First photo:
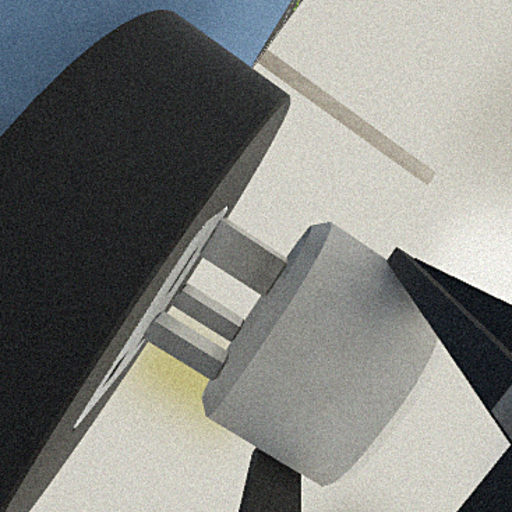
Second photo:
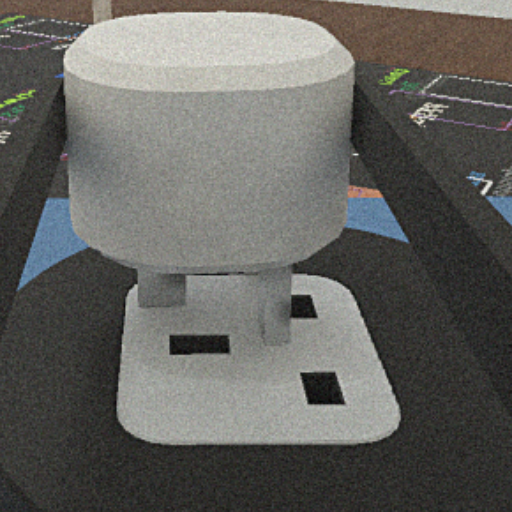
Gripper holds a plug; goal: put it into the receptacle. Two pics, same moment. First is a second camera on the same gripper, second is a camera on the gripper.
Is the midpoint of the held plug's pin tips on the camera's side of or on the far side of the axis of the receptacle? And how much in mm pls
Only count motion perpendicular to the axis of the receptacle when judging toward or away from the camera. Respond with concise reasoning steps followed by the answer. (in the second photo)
The second photo: tip at [206, 300], receptacle at [248, 344]
The first photo: tip at [190, 267], receptacle at [159, 306]
Let g be the gap along the axis, d the offset away from the second photo's camera, and s the offset to the right in the second photo
s ≈ -6.9 mm
In the second photo it looks 6.6 mm out along the axis: 0.84 g + 0.54 d + 0.02 s = 6.6
In the first photo it looks 0.8 mm out along the axis: 1.0 g + 0.05 d + 0.01 s = 0.8
Solving: g = 0.3 mm, d = 12.1 mm
Answer: 12.1 mm to the far side

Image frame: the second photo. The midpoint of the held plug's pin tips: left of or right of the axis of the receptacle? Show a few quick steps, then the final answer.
Tip at [206, 300], receptacle at [248, 344]
Gap along the axis ≈ 0.3 mm
Pushed straight in, it lands at [206, 301]
Its miss has a component of 42.8 px left
Scale that way ≈ 6.19 px/mm
Offset = 42.8 / 6.19 = 6.9 mm
Answer: left

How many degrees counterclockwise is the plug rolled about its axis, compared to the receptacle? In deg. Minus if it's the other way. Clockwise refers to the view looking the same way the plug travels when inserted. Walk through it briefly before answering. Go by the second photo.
Across its tip, its midline runs from [138, 303] to [273, 297]
Matched to the receptacle, that would run from [138, 301] to [274, 299]
So it's rolled about 3° counterclockwise
Answer: 3
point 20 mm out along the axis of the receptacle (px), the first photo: [255, 367]
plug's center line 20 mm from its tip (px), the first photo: [278, 323]
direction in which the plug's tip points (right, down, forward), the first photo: [-0.83, -0.54, -0.15]
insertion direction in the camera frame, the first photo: [-0.83, -0.54, -0.17]
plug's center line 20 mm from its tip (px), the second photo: [206, 191]
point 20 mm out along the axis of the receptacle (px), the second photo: [251, 225]
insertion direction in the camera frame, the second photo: [0.00, 0.97, 0.25]
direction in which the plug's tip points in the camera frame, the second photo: [0.01, 0.96, 0.26]
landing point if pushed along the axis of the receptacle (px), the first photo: [189, 266]
